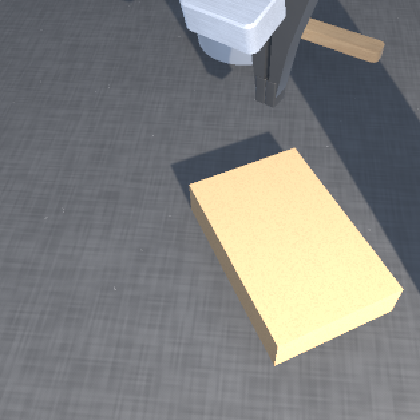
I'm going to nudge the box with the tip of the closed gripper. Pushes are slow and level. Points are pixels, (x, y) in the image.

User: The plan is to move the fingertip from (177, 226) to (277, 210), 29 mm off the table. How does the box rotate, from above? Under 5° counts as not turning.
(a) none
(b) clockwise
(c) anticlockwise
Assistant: b
